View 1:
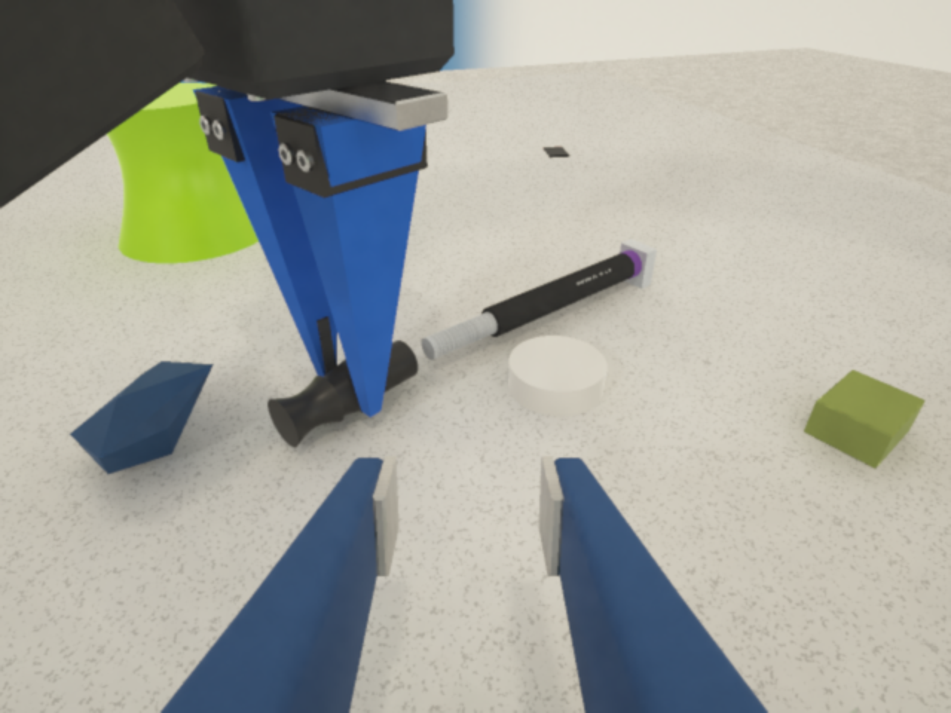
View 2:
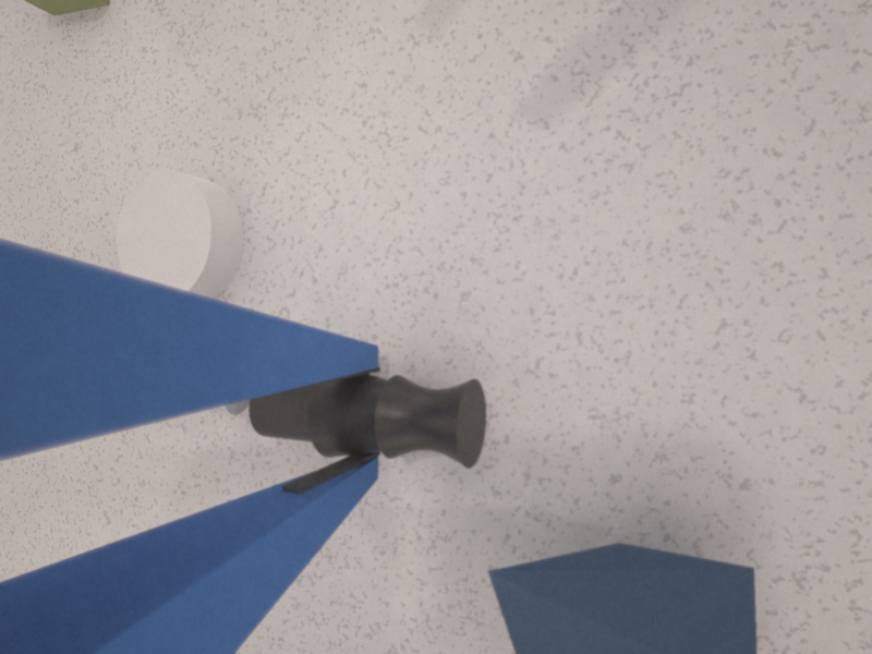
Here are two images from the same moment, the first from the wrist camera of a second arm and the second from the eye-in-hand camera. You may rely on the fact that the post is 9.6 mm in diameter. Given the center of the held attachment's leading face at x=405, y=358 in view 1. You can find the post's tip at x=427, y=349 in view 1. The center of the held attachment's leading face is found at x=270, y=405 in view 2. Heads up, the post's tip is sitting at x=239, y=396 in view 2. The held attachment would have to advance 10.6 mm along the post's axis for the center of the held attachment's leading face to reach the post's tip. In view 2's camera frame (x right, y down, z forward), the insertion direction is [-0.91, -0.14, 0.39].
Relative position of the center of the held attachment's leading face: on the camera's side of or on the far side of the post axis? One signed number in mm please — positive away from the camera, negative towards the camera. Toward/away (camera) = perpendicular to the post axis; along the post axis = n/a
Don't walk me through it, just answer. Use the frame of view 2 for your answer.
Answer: 0

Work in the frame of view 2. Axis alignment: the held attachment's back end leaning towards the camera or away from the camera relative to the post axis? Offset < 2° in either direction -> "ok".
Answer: towards

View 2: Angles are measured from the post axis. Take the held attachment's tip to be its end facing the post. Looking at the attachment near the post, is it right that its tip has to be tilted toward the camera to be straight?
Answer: Yes

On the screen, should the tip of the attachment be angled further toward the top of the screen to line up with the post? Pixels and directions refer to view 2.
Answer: Yes

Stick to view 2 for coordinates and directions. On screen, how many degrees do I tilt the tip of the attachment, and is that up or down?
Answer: 7°, up
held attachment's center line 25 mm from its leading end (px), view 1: x=353, y=385
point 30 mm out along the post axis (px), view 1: x=362, y=376
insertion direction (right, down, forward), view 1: [0.79, -0.36, 0.50]
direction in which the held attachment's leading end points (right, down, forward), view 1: [0.70, -0.41, 0.59]
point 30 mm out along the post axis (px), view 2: x=334, y=421
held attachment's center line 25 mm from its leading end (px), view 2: x=354, y=412
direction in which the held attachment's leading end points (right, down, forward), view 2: [-0.92, 0.00, 0.40]
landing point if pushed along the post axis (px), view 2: x=238, y=397
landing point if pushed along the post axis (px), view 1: x=427, y=348
